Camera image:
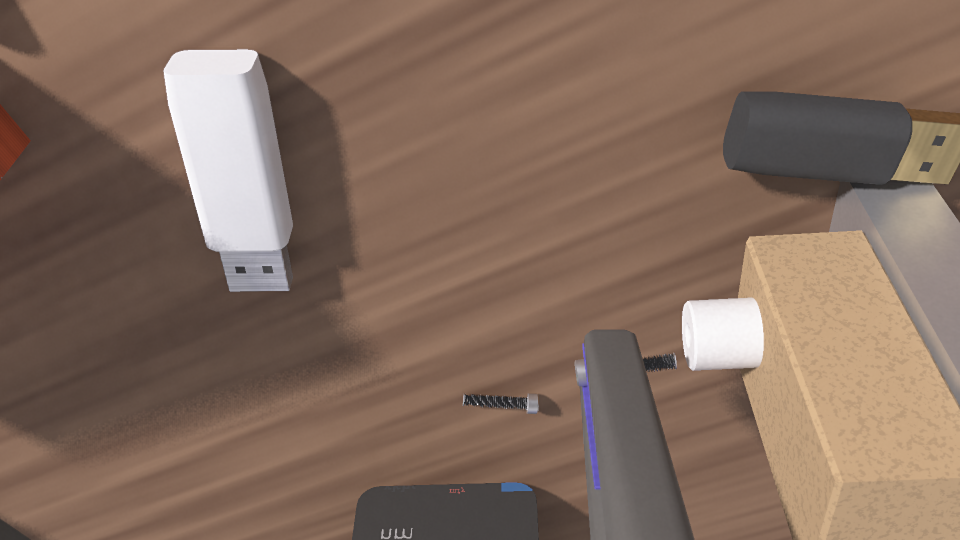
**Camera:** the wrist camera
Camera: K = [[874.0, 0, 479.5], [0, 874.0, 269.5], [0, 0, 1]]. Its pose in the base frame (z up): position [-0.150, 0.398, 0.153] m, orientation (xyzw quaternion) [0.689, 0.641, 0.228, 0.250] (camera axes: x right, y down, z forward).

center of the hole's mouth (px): (688,335)
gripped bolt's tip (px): (675,360)
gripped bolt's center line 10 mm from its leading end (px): (617,368)
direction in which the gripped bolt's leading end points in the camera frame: [0.98, -0.14, -0.11]
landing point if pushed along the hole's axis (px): (691,360)
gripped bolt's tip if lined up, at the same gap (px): (671,336)
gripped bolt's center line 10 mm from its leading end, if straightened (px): (616,363)

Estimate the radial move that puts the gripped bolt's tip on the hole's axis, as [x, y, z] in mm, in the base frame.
[-1.5, 0.0, -4.4]

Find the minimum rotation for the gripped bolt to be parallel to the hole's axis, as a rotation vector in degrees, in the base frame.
[1, 0, -6]

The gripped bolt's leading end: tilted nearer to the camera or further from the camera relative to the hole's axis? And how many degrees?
4 degrees nearer

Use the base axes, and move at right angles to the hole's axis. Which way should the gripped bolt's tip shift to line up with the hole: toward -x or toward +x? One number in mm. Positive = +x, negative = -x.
-1.5

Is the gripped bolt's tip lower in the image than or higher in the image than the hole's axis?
lower

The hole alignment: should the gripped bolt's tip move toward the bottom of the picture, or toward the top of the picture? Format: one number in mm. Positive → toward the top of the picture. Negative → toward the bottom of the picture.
4.2

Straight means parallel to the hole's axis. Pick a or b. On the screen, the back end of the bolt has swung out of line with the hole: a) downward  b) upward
a

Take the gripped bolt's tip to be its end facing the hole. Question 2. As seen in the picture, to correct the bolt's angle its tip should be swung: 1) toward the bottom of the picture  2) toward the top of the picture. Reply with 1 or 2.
1
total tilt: 6 degrees
